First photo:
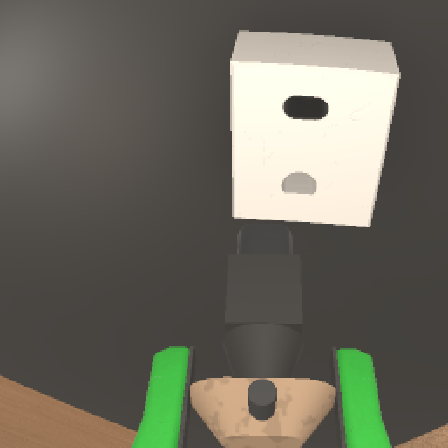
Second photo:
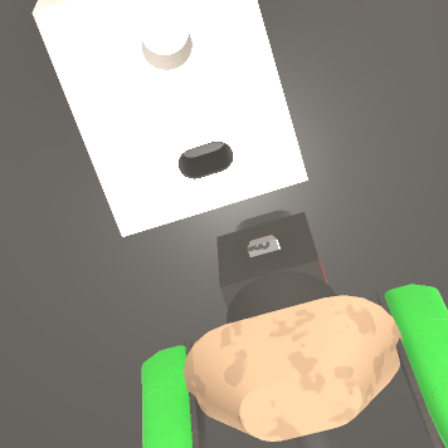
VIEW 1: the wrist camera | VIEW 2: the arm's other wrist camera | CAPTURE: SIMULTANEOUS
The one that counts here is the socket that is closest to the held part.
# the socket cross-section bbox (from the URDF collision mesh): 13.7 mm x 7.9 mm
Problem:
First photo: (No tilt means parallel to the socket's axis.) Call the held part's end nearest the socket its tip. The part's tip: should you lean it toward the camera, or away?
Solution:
away

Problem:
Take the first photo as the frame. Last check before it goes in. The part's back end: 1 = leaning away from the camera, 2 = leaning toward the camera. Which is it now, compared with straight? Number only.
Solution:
1

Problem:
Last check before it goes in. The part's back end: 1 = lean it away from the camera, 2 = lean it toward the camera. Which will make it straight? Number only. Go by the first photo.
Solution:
2

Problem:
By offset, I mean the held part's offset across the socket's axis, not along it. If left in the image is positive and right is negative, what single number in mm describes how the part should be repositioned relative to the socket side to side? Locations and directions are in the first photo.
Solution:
-9 mm

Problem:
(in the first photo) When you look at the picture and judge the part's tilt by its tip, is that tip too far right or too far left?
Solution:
The tip is too far left.

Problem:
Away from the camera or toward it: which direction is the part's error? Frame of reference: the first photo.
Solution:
Away from the camera.
